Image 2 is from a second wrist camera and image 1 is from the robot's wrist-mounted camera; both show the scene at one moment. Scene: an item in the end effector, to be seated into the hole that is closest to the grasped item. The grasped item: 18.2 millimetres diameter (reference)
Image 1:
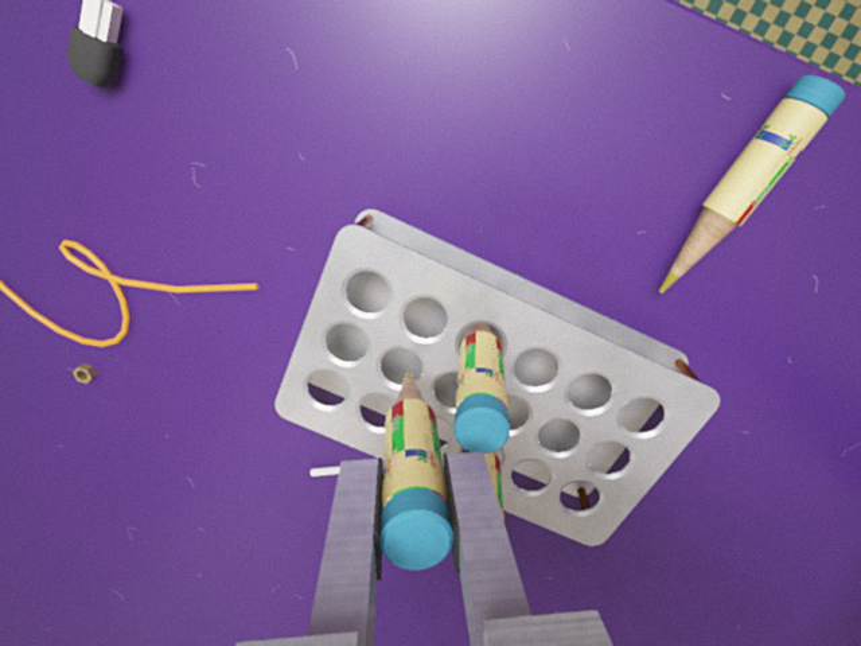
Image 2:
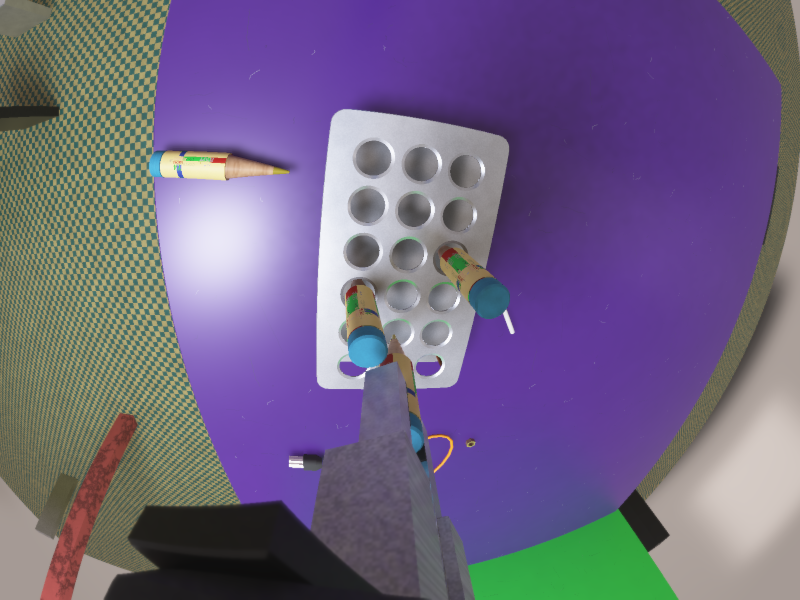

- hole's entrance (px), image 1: [401, 368]
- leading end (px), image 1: [408, 373]
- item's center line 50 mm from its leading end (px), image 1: [411, 434]
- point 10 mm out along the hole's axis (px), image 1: [397, 379]
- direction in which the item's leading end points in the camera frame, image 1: [-0.07, -0.29, 0.95]
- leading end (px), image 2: [393, 335]
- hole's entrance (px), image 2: [397, 333]
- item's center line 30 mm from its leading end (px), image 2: [395, 357]
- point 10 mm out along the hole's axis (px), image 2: [399, 341]
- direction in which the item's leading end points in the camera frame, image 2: [-0.07, -0.29, 0.95]
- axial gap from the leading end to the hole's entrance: 8.2 mm
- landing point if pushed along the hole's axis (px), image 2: [392, 329]
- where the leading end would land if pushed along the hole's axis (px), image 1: [411, 364]
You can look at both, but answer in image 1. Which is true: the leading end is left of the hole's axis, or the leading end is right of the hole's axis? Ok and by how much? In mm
right, 4.0 mm
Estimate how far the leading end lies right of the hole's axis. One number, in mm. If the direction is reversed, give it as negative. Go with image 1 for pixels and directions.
4.0
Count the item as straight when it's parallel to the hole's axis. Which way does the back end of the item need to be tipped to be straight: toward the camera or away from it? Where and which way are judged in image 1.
The back end needs to be tipped away from the camera.
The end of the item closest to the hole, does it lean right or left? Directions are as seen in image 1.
It leans left.
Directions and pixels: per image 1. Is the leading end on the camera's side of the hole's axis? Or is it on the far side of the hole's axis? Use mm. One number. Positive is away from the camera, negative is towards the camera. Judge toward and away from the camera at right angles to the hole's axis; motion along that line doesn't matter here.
-3.4
